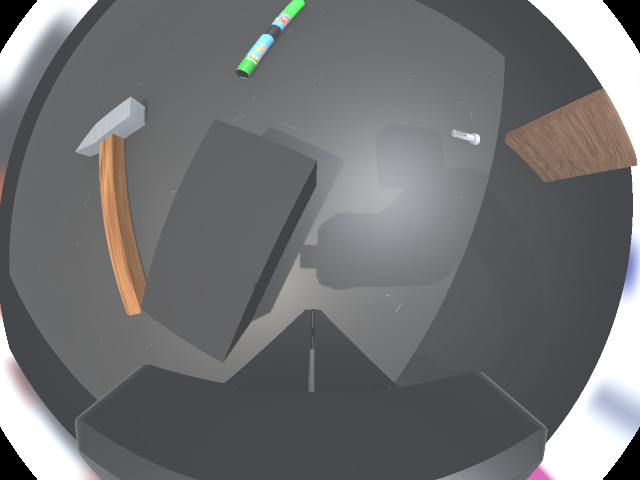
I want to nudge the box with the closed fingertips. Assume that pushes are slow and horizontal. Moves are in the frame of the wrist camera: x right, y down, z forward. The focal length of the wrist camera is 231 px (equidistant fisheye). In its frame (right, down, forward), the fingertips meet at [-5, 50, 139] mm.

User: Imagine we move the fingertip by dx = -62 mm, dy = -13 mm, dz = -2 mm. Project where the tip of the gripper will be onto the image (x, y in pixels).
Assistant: [218, 297]

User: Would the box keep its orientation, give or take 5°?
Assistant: No

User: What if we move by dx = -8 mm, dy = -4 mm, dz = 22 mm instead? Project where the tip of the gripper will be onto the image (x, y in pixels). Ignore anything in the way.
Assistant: [302, 304]

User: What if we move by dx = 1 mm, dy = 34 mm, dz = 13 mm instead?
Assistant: [314, 355]
